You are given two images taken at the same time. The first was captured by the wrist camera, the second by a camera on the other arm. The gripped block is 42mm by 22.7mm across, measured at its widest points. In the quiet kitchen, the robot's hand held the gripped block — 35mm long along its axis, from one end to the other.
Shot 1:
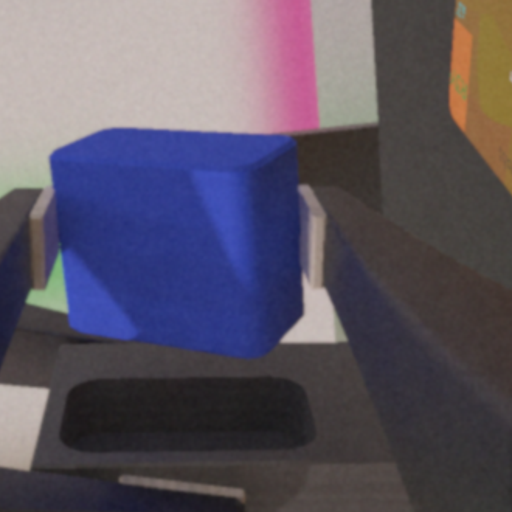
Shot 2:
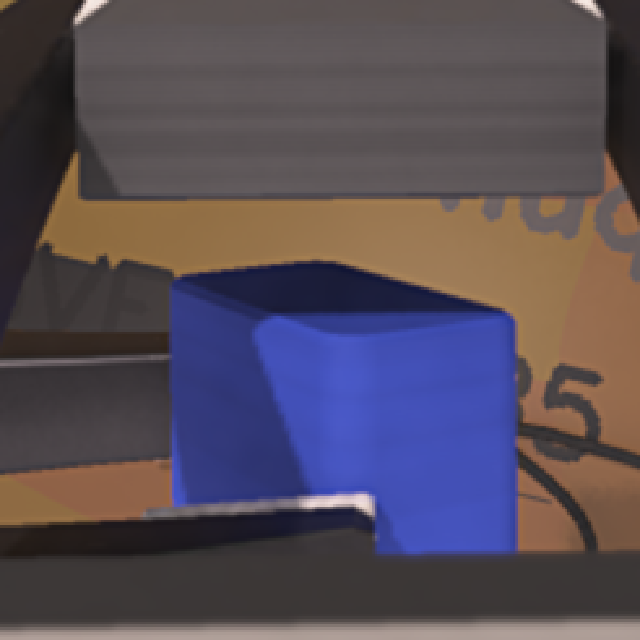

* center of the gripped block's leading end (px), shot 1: (186, 321)
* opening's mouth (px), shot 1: (187, 411)
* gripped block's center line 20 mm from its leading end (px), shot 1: (177, 221)
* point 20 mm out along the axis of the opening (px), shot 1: (188, 314)
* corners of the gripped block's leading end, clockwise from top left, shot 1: (67, 329), (126, 288), (306, 313), (260, 361)
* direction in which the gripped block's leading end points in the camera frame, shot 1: [0.07, 0.95, 0.30]
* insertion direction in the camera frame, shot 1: [-0.01, 0.96, 0.30]
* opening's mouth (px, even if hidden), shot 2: (281, 145)
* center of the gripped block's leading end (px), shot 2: (332, 293)
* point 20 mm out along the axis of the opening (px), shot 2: (283, 328)
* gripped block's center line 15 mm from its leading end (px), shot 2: (333, 431)
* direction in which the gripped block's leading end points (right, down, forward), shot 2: [-0.01, -1.00, -0.02]
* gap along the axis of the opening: 16.2 mm
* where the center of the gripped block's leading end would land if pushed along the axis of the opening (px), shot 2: (331, 145)
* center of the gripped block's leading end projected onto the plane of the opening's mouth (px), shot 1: (186, 397)

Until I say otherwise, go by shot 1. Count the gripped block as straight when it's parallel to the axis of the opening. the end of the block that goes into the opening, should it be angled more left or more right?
left

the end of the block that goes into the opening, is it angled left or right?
right

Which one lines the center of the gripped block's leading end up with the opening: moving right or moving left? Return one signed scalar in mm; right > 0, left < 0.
+0.3

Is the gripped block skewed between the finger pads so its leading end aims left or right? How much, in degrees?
5° right

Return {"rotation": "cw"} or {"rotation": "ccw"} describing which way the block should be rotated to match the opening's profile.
{"rotation": "ccw"}

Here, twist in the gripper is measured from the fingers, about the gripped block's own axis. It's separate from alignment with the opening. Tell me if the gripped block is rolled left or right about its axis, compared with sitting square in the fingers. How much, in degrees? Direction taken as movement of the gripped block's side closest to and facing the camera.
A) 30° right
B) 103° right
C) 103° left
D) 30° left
D

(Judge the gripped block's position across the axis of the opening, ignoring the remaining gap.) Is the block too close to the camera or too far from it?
Too far
